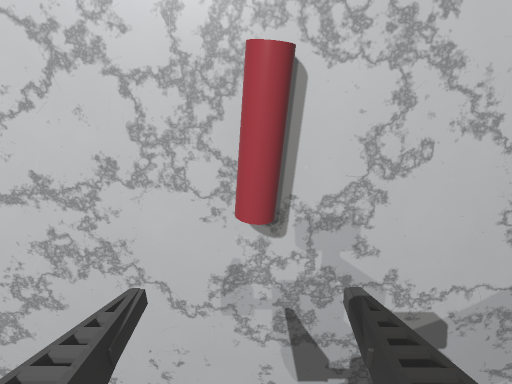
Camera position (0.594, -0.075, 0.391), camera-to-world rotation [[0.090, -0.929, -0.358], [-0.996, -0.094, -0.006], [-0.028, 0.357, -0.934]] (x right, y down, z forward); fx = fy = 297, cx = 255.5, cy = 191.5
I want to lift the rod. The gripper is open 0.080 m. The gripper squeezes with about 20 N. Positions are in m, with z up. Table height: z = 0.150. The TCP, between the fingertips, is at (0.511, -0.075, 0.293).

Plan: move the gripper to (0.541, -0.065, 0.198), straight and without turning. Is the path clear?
Yes.
